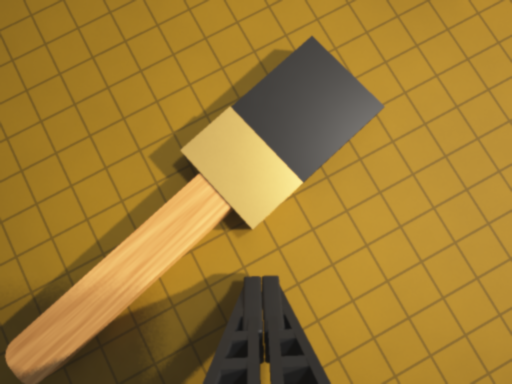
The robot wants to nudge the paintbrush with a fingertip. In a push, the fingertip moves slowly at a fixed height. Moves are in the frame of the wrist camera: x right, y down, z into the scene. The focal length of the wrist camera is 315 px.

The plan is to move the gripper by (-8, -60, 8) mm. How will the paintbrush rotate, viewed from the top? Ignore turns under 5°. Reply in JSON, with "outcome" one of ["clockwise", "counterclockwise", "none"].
{"outcome": "counterclockwise"}
